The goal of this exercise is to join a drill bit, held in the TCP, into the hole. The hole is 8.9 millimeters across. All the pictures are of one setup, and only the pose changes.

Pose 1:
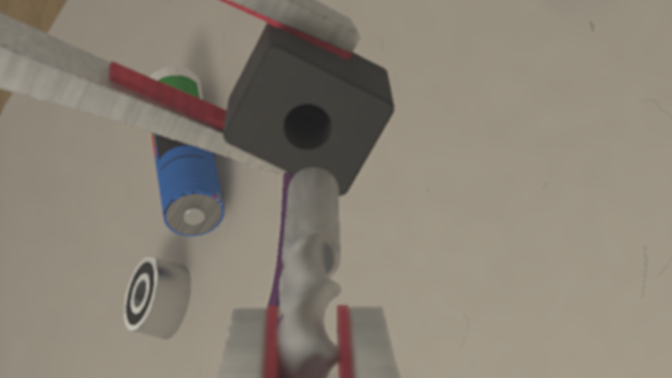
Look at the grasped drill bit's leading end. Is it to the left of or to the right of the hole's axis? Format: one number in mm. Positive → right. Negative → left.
0.8
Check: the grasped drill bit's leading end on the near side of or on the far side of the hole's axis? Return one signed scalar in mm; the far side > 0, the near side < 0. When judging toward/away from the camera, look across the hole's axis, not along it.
1.1
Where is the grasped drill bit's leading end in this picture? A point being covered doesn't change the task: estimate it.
x=313, y=190
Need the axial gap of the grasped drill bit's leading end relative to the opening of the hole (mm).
26.2 mm

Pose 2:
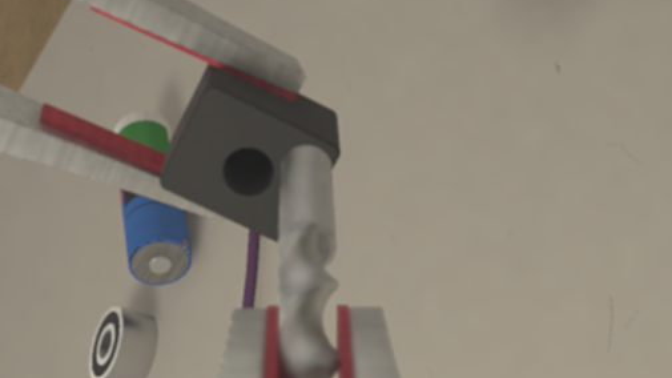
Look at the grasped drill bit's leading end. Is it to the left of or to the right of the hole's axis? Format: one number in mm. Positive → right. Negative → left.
9.6
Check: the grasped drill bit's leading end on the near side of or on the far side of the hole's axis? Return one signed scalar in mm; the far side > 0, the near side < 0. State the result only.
-5.1
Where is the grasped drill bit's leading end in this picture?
x=306, y=167
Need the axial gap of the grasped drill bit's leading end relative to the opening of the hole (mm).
10.5 mm

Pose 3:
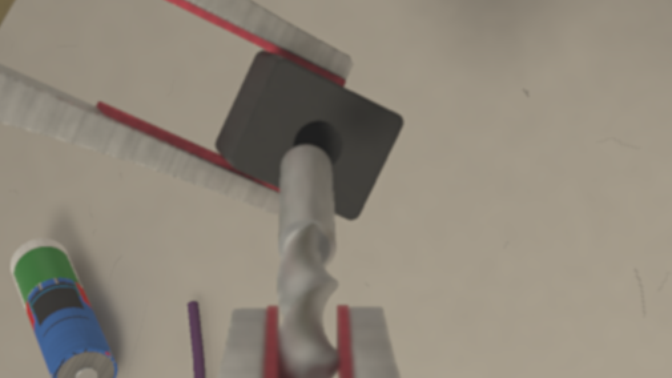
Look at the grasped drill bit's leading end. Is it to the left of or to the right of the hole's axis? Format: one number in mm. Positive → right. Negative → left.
-5.7
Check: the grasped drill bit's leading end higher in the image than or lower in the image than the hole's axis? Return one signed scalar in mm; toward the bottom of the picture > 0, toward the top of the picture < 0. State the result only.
1.0
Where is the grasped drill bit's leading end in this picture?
x=306, y=167
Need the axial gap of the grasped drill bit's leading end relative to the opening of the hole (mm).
16.0 mm
